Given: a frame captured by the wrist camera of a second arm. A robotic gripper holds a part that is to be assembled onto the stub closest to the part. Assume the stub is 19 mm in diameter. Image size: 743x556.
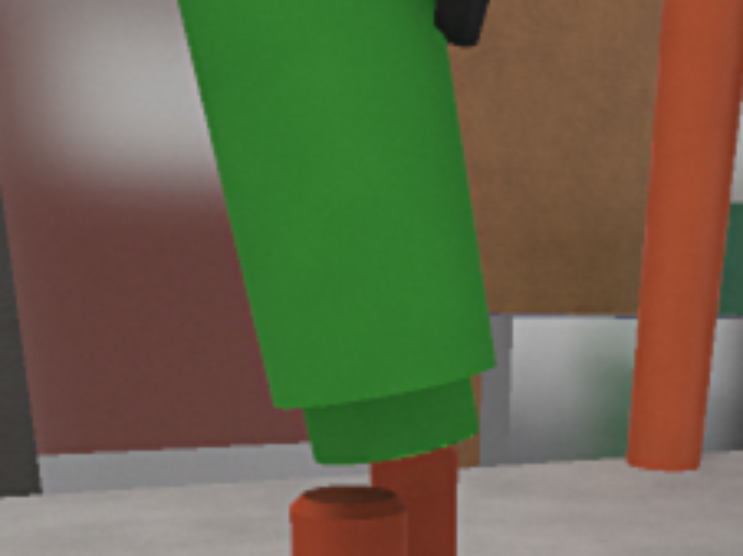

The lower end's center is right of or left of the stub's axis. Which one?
Right
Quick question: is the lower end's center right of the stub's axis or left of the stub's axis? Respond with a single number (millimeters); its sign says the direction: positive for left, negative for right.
-8
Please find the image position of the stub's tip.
(348, 494)
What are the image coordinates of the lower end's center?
(397, 444)
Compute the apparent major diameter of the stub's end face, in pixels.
93
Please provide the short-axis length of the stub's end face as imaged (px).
19
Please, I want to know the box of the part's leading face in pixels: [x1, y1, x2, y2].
[314, 425, 479, 465]
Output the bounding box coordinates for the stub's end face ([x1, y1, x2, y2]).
[302, 485, 395, 504]
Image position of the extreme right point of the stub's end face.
(395, 494)
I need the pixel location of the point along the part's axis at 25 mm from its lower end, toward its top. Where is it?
(364, 276)
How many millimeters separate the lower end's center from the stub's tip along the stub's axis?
8 mm
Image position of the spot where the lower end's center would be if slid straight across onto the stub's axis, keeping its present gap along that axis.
(347, 443)
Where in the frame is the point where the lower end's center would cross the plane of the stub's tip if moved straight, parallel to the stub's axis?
(397, 495)
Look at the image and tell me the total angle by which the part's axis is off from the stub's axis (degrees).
11.0
